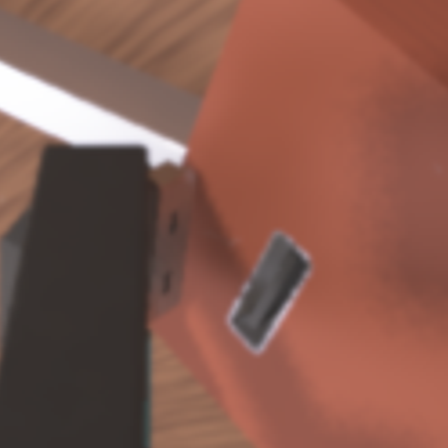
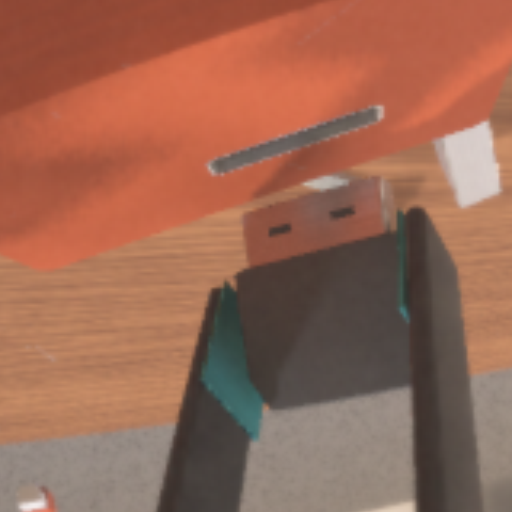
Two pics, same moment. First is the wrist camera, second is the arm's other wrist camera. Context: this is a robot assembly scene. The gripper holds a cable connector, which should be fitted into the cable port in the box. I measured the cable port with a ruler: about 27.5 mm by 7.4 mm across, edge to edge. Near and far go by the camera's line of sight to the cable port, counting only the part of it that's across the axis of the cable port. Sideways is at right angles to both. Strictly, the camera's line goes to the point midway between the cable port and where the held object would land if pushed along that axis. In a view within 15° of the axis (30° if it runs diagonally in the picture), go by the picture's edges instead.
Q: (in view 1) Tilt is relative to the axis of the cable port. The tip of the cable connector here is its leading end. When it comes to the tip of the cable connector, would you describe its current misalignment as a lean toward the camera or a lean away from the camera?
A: Away
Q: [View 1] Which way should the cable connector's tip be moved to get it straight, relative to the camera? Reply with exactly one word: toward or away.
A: toward
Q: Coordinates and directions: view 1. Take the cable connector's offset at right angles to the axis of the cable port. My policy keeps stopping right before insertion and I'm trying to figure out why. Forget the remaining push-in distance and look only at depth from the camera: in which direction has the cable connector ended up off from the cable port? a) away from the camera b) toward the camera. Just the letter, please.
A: a
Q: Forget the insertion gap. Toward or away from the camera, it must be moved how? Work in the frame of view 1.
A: Toward the camera
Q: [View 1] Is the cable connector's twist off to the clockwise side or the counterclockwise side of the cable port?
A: counterclockwise
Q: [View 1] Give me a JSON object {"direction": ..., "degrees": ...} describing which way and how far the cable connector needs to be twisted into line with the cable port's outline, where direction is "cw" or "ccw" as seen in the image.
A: {"direction": "cw", "degrees": 20}
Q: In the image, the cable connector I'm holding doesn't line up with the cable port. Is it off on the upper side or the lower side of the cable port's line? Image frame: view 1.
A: upper
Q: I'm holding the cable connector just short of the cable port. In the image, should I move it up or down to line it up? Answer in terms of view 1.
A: down
